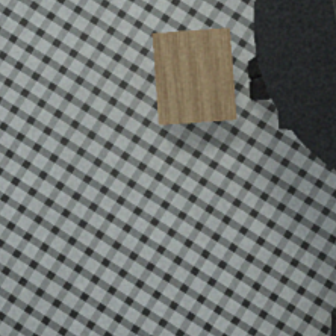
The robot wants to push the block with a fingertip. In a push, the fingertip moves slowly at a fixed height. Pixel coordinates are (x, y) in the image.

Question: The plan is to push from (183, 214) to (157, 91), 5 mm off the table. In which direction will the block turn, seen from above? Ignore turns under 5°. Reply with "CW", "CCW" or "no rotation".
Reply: CW
